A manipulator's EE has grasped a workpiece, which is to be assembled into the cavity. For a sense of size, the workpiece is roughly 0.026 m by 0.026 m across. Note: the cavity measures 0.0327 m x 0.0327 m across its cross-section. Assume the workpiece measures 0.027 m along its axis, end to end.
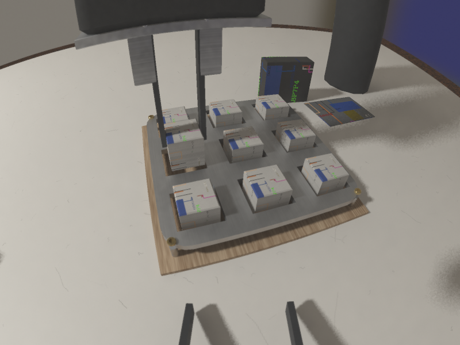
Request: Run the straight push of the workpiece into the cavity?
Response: Yes. It's lined up and straight, so slide it straight in.
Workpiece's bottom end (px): (185, 157)
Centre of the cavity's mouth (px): (183, 158)
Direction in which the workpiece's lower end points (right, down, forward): [-0.03, 0.71, 0.70]
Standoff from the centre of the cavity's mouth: 1 mm
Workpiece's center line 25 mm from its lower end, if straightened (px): (182, 132)
